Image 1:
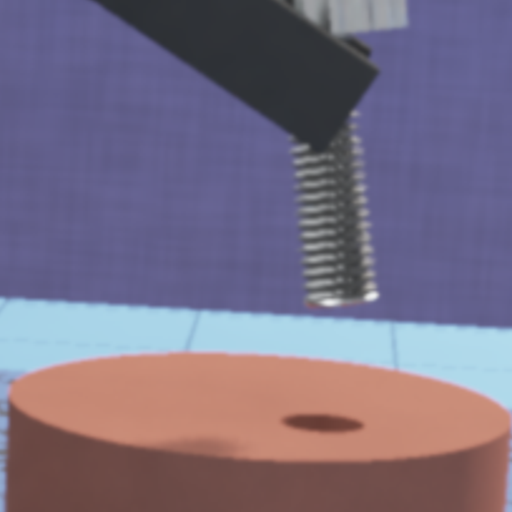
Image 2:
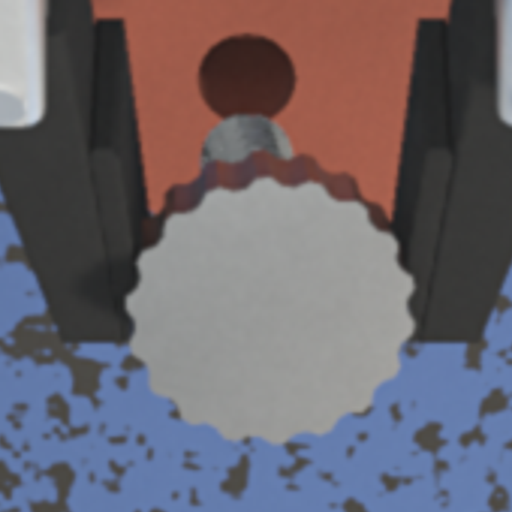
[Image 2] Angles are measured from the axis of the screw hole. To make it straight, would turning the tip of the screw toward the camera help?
Yes
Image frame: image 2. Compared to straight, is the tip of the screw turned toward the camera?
No
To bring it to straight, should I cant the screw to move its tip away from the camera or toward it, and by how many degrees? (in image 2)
Tip toward the camera, 9°
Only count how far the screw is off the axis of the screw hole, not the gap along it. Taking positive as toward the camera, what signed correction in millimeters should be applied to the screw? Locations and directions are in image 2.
+1.5 mm
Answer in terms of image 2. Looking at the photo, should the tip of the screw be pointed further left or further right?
It should be pointed further right.
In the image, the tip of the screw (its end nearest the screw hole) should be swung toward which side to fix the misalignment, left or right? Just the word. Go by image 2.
right
